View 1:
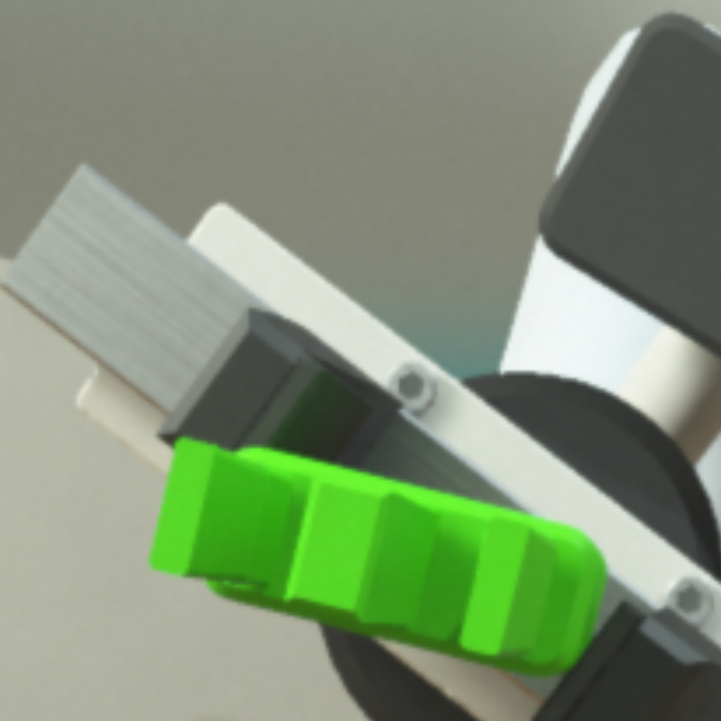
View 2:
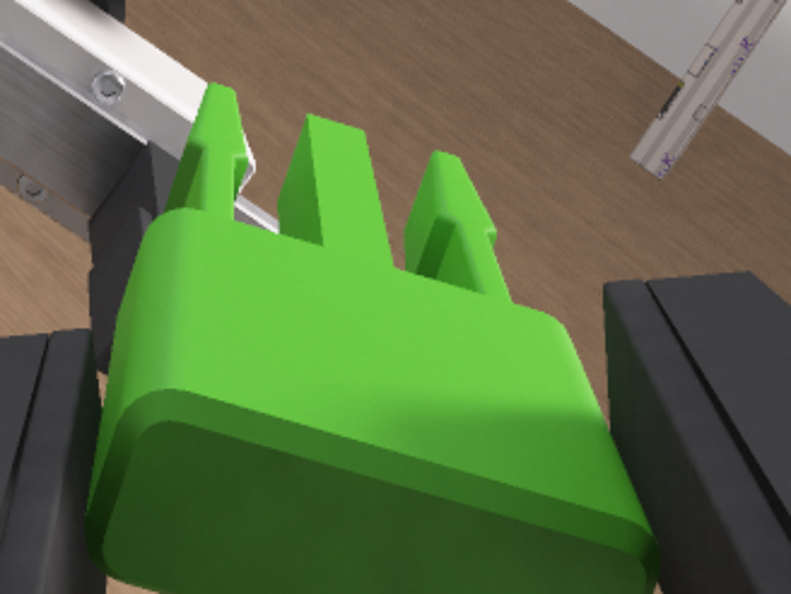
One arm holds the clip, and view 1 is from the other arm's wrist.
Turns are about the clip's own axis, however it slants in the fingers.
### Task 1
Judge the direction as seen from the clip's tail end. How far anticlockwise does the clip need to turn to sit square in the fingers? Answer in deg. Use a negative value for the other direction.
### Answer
23.3
